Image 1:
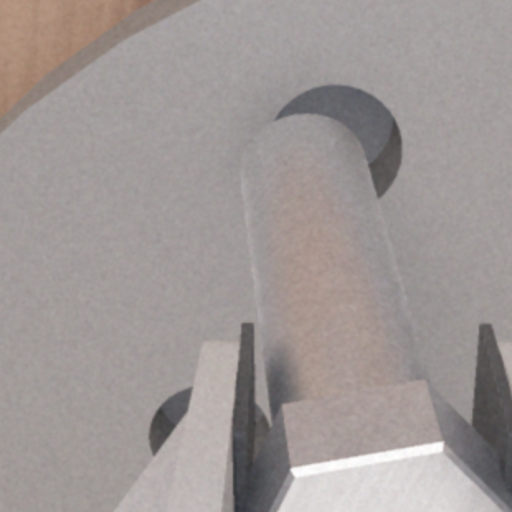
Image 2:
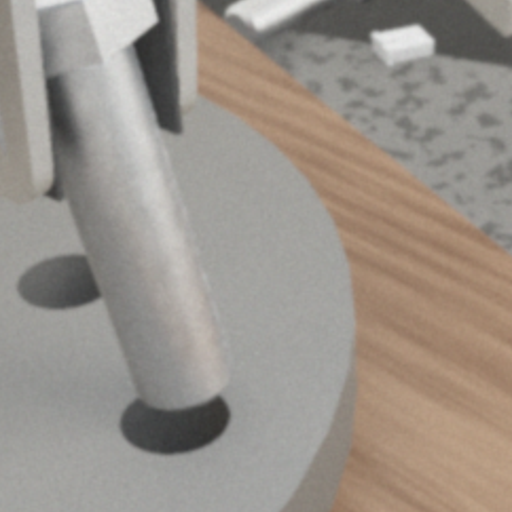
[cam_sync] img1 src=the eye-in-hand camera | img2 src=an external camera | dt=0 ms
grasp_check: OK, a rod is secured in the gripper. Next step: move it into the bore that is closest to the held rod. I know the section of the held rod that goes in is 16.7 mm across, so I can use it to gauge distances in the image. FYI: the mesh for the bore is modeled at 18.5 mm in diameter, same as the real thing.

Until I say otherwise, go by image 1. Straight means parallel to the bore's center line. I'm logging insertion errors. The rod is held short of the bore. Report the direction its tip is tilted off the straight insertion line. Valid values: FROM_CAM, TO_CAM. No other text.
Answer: TO_CAM
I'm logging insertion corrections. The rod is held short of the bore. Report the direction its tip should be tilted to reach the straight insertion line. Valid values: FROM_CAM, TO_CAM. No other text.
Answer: FROM_CAM
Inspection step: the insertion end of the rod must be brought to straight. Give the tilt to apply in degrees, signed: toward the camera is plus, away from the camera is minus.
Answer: -10°
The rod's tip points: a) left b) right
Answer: a
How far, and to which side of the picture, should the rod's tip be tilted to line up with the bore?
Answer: 3° to the right
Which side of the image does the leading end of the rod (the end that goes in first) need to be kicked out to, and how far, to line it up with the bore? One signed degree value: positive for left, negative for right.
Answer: -3°
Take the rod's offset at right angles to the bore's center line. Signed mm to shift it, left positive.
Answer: -4.5 mm
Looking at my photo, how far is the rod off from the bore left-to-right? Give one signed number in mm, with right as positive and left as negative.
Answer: -4.5 mm
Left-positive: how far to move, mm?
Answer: -4.5 mm
